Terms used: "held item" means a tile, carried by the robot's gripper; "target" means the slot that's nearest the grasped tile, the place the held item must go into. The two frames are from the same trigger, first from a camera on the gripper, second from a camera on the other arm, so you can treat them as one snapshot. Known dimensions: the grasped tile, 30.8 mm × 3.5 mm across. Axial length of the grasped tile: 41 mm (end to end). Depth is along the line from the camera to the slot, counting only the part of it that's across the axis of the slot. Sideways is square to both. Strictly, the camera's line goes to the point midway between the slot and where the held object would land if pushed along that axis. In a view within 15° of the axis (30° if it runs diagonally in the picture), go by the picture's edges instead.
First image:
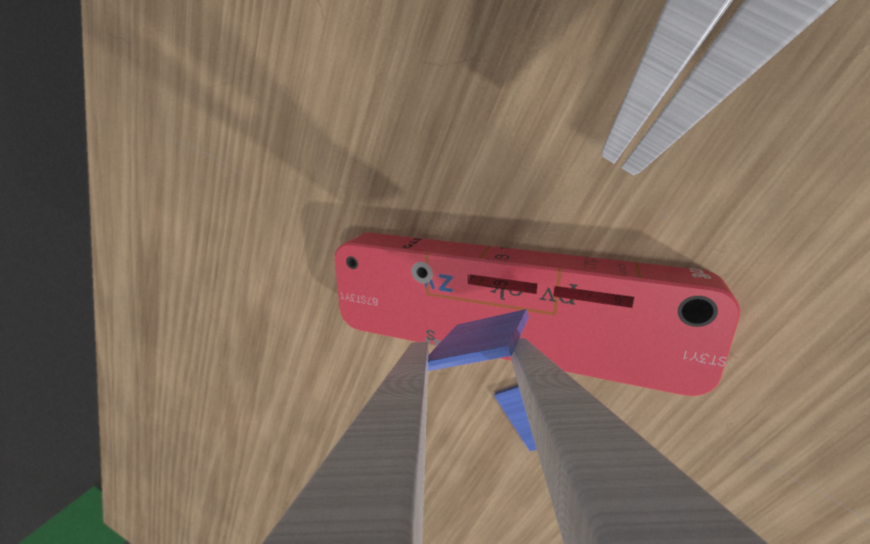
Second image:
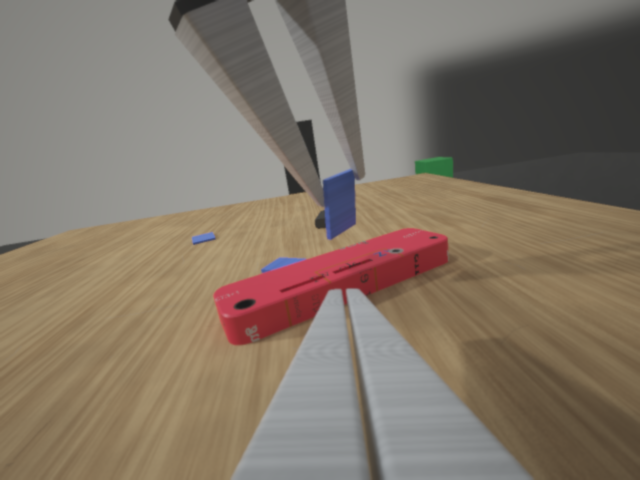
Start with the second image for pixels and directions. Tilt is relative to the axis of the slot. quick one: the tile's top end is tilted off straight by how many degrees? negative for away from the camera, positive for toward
+9°

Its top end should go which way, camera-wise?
Away from the camera.

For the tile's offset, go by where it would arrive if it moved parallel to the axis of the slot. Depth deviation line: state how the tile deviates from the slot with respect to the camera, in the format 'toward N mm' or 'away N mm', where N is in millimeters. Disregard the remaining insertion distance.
away 4.2 mm

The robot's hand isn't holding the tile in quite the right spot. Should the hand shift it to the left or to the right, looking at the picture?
It should shift it to the right.

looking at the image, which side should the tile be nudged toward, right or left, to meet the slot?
right

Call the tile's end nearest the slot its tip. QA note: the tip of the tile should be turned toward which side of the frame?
Right

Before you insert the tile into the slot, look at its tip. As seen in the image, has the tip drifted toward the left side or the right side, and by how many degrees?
The left side, 4 degrees

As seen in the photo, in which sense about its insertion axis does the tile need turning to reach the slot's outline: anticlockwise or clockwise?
clockwise

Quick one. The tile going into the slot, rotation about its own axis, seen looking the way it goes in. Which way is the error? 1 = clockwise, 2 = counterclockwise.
2

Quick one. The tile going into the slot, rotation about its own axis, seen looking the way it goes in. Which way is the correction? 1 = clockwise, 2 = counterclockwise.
1

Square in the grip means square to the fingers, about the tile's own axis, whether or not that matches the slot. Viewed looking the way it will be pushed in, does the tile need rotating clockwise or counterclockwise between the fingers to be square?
clockwise

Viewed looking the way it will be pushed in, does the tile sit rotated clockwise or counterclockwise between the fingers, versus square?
counterclockwise
